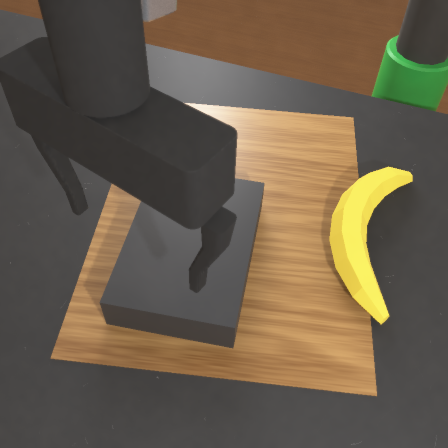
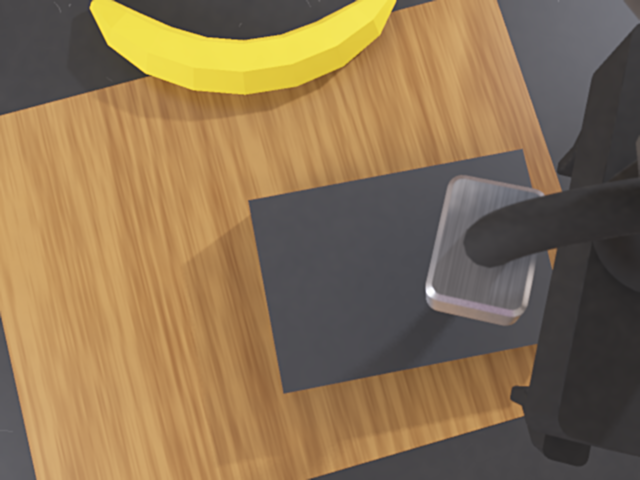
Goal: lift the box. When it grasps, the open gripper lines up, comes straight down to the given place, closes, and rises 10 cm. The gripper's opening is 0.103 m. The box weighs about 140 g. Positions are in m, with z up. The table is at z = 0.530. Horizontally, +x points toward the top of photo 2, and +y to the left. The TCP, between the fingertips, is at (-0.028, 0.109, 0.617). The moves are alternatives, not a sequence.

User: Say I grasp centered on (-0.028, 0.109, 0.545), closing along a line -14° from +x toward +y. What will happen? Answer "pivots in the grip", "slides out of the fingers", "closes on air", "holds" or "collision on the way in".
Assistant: collision on the way in

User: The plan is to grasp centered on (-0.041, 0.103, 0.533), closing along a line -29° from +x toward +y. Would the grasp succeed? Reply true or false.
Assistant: false

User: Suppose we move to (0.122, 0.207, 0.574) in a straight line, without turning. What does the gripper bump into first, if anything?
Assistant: Nothing
